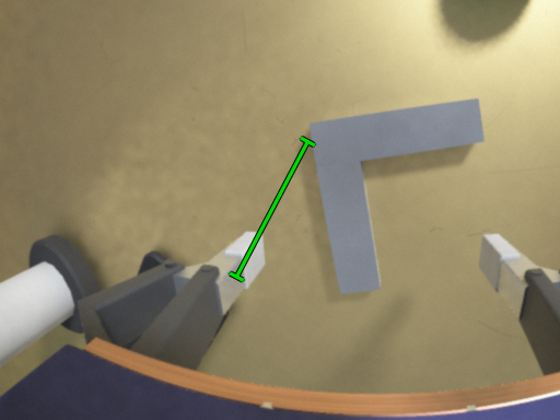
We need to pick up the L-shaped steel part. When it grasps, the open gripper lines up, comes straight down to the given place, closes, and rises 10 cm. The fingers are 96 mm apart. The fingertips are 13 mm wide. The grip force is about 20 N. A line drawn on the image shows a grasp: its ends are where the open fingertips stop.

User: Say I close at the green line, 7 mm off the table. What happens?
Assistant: A finger hits the L-shaped steel part on the way in.
